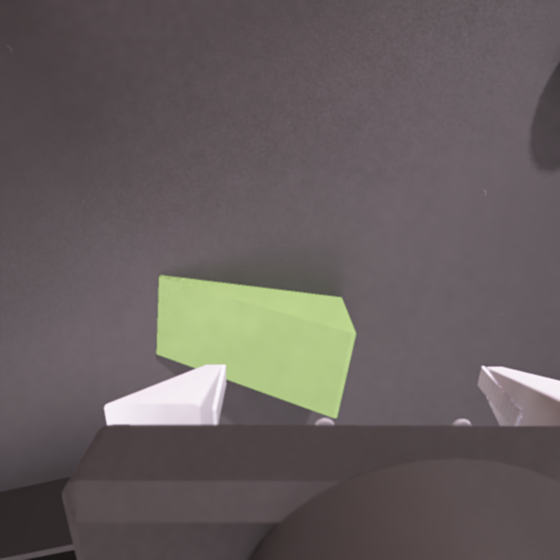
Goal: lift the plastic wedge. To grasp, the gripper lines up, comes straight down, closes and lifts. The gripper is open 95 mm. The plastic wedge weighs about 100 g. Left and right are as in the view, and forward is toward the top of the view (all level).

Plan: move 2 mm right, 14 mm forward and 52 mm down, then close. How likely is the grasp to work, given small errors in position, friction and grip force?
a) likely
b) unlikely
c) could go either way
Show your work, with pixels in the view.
Open fingertips: (240, 288) and (436, 290)
Their height above the table: 26 mm
Way in: clear.
Between the pads: nothing. They close 6 mm to the side of it.
Answer: b

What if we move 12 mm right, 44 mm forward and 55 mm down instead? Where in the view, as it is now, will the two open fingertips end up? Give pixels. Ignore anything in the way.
(260, 224) and (464, 227)

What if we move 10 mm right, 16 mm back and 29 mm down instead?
(256, 367) and (463, 368)
